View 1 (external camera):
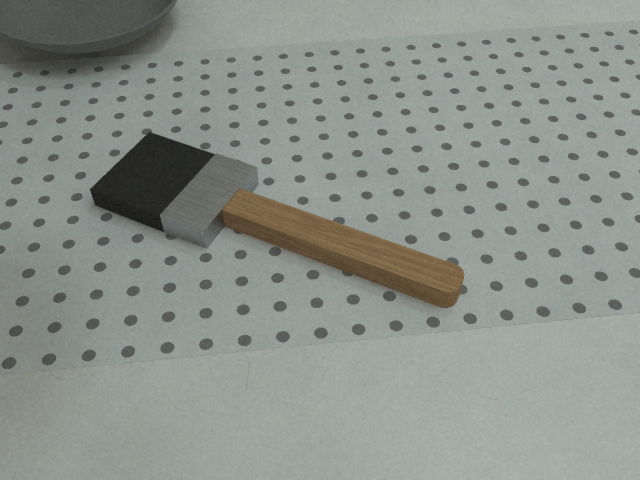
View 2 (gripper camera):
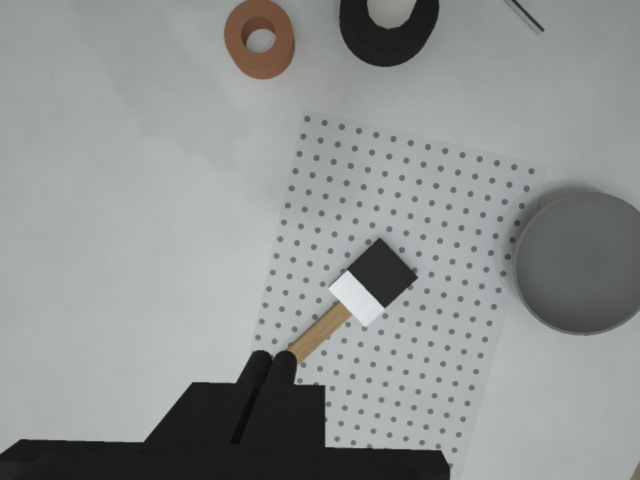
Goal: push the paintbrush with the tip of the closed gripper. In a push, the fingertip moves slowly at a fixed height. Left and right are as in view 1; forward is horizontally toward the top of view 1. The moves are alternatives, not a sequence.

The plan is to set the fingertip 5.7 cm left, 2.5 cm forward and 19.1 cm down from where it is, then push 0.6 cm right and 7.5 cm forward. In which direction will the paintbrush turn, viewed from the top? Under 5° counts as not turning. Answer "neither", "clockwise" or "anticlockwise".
clockwise

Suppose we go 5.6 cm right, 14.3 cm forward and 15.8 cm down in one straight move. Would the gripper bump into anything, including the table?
No.
